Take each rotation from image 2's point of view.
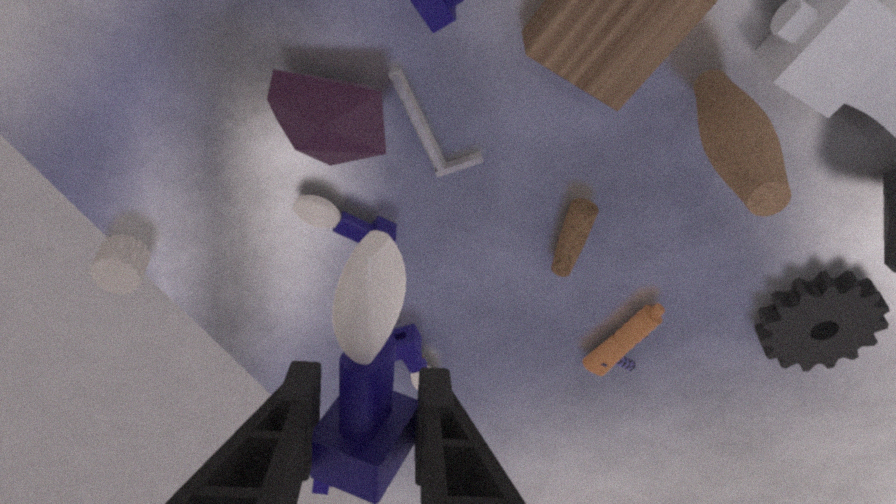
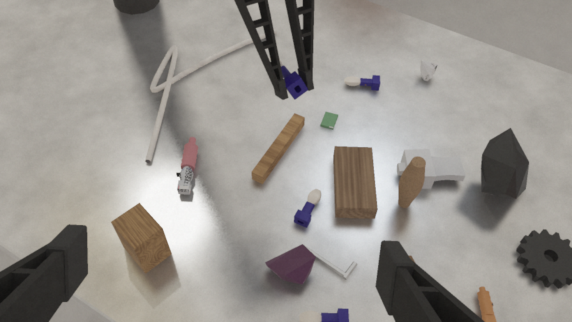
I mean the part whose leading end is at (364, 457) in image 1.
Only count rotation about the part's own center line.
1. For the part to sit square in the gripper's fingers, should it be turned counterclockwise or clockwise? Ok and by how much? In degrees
clockwise, 24°
